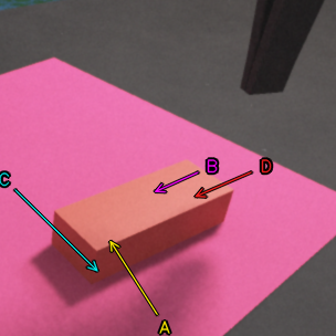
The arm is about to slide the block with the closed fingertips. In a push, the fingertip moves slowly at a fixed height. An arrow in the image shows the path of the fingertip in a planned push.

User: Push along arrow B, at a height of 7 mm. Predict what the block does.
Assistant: It slides, and turns counterclockwise by about 10° (seen from above).

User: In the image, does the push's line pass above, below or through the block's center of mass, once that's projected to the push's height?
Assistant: Above it

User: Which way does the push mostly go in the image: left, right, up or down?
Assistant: left
